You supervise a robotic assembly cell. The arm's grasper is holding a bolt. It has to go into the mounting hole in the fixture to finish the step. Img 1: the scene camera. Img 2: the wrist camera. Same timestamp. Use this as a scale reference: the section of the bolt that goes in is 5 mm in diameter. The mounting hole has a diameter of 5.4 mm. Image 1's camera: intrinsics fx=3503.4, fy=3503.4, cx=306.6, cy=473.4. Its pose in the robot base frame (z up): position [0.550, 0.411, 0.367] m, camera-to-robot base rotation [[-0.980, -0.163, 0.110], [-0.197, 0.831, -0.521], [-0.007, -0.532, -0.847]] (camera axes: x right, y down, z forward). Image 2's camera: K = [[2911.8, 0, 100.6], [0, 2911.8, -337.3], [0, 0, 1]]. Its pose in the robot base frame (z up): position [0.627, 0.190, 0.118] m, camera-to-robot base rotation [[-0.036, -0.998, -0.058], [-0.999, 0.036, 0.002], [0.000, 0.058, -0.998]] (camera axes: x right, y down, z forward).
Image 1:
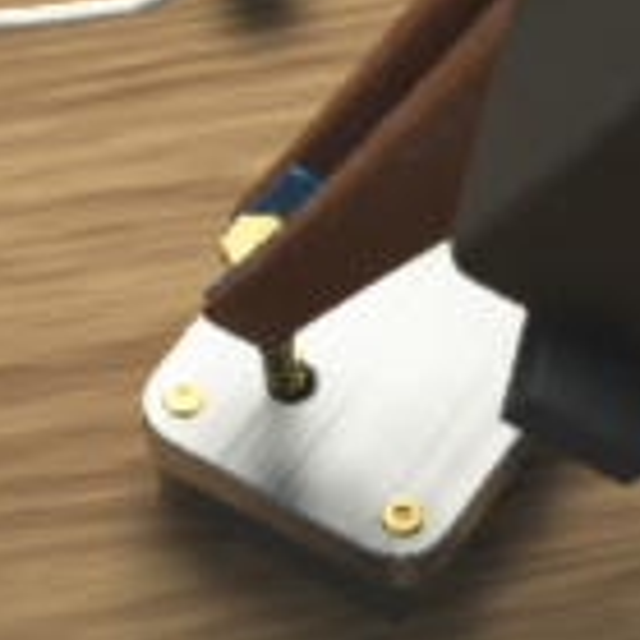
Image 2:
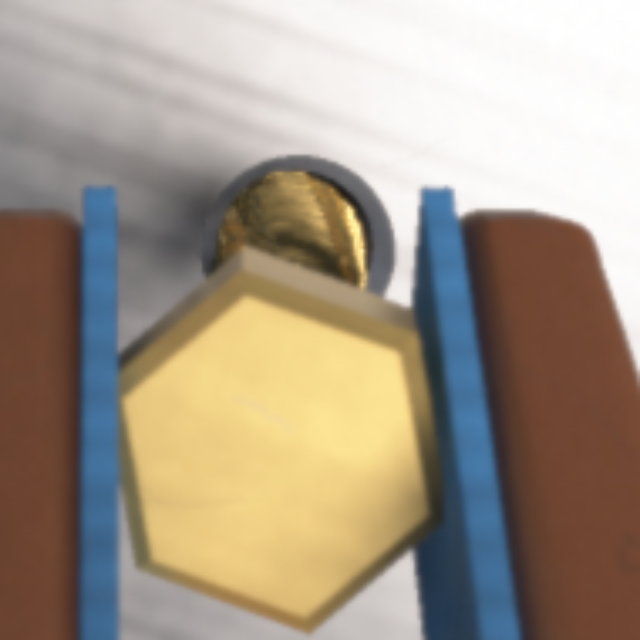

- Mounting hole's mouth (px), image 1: (291, 381)
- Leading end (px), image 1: (284, 374)
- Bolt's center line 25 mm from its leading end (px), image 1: (260, 262)
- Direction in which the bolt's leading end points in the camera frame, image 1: [0.10, 0.48, 0.87]
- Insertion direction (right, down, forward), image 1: [0.01, 0.53, 0.85]
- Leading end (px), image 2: (289, 242)
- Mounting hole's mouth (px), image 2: (298, 251)
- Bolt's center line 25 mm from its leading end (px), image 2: (278, 414)
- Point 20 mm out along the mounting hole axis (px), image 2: (346, 436)
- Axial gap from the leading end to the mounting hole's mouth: 1.7 mm
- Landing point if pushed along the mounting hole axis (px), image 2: (286, 229)
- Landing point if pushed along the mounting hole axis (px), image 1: (284, 382)

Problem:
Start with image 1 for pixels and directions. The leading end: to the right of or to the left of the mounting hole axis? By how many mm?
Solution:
Left, 0.8 mm

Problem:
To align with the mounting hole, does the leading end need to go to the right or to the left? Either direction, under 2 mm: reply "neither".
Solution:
neither

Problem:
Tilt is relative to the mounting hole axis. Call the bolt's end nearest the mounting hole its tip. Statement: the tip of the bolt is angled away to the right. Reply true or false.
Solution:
true

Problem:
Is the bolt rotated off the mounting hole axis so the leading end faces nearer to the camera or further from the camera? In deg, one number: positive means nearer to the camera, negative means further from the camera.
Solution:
-3.1

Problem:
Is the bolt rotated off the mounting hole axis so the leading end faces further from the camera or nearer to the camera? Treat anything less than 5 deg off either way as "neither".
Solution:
neither

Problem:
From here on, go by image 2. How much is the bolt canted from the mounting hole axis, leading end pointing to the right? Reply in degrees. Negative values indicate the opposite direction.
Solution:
4.4

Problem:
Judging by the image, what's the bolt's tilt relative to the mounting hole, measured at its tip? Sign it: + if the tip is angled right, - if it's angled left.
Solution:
4.4°
